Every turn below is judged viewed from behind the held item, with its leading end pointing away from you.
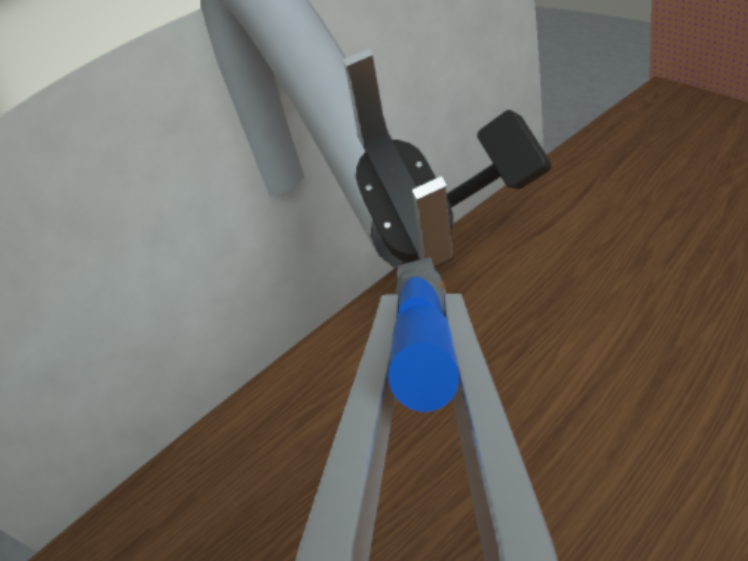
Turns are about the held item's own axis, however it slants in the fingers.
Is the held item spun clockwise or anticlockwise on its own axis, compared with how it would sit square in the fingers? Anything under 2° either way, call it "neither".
anticlockwise
